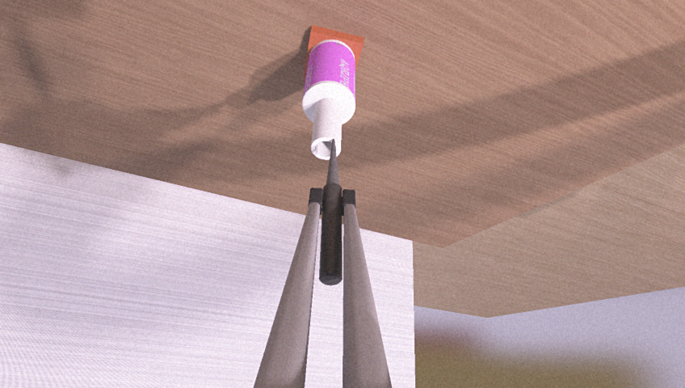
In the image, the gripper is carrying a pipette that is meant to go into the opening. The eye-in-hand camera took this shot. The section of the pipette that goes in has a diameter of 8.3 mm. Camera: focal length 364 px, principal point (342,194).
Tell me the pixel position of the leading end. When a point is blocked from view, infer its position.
(333,139)
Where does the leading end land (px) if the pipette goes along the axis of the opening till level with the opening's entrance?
(333,139)
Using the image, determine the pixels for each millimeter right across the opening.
1.5
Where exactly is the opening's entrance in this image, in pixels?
(325,149)
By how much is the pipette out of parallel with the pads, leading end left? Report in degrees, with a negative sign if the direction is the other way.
1
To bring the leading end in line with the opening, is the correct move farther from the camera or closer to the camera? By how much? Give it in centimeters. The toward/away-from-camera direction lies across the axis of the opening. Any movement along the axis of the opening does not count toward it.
farther, 0.9 cm
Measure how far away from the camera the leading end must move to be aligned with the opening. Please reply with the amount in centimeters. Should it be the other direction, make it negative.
0.9
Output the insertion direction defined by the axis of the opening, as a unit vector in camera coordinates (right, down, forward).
[0.02, -0.76, 0.65]
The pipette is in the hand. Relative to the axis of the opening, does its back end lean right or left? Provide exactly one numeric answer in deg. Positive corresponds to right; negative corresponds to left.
1
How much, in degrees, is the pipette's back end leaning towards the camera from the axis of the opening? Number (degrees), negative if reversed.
2
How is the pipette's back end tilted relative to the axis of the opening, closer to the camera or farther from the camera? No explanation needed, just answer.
closer
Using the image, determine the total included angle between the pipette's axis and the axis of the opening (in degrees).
2°
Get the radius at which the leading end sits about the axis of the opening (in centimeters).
1.0 cm
